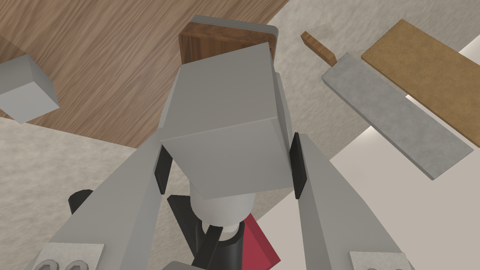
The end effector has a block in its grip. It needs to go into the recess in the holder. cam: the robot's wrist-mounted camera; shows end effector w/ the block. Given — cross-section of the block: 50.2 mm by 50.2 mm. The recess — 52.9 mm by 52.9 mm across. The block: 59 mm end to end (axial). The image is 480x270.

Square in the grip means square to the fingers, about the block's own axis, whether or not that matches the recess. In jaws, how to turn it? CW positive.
+19°
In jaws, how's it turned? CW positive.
-19°
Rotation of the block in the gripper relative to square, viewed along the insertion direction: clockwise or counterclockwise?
Counterclockwise
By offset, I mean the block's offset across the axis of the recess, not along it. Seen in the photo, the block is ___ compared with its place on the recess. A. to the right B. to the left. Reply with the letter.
A
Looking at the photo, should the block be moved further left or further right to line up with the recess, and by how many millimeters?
Further left, 8.9 mm
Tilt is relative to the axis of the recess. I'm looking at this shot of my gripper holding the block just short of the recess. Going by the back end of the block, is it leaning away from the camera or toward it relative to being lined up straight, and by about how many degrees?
Toward the camera, 4°
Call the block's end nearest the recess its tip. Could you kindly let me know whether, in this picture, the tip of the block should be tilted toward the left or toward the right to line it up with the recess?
The tip should be tilted toward the right.
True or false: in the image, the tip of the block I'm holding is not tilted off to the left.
False
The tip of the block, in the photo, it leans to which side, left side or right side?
left
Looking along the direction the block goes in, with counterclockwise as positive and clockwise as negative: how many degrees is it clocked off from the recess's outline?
19°
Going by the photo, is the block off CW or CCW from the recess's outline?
It's off 19° CCW.
